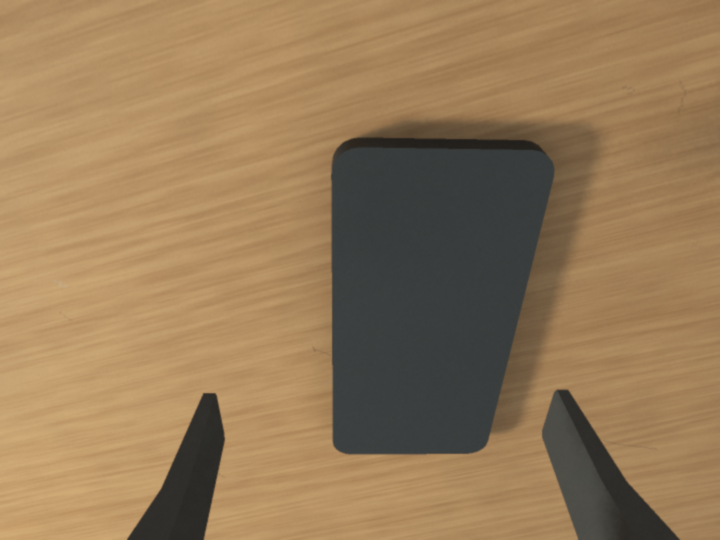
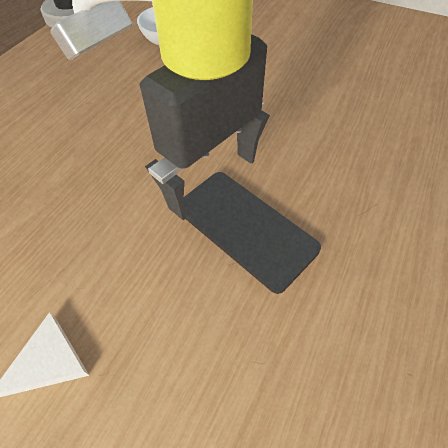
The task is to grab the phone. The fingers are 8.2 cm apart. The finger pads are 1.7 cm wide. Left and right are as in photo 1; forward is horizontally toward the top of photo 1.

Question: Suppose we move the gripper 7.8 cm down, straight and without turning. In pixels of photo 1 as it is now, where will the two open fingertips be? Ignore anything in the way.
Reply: [261, 250] and [480, 249]

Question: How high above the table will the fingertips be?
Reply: -1.1 cm

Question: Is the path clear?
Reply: No.

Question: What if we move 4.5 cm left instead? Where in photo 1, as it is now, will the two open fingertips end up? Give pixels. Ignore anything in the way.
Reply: [35, 418] and [368, 415]

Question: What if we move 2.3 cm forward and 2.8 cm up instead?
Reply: [171, 450] and [622, 444]

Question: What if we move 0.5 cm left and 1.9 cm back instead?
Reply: [210, 462] and [514, 458]

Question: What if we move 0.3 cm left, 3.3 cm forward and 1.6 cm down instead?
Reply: [199, 268] and [540, 267]

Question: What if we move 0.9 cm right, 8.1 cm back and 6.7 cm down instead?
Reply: [297, 420] and [482, 417]

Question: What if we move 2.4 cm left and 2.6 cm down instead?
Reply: [155, 345] and [438, 343]

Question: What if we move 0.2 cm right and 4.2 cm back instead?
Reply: [247, 512] and [524, 507]
